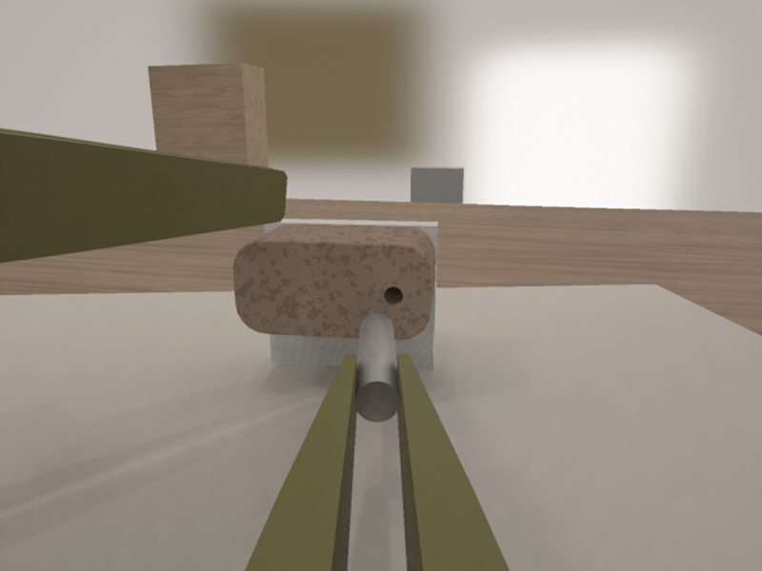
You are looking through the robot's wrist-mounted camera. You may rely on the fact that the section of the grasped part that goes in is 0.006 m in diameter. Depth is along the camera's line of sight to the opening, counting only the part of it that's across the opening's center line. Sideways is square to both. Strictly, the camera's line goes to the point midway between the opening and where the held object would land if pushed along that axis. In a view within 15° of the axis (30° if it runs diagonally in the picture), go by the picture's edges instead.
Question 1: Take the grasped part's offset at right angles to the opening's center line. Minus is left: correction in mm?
2.5 mm
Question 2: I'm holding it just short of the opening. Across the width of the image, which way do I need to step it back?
To the right.
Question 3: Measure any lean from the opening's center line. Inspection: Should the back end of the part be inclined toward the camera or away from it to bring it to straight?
The back end should be inclined 3° away from the camera.
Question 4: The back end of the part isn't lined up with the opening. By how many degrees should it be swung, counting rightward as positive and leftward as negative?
-7°
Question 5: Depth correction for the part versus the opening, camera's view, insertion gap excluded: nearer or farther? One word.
nearer
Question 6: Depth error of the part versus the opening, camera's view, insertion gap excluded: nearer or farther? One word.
farther
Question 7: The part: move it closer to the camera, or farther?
Closer
